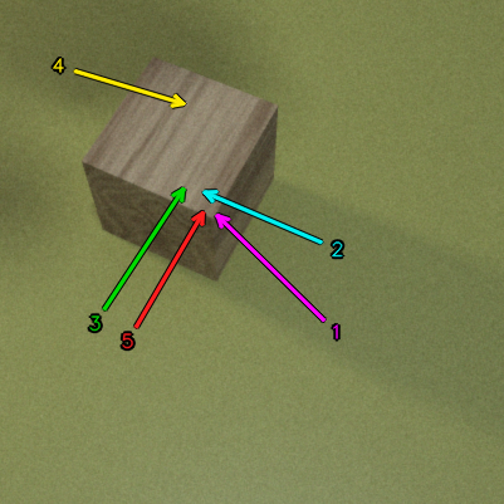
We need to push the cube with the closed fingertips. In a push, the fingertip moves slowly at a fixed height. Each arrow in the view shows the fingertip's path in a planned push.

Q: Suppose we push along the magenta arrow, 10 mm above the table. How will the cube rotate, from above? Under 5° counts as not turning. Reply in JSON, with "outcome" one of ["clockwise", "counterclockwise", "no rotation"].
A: {"outcome": "no rotation"}
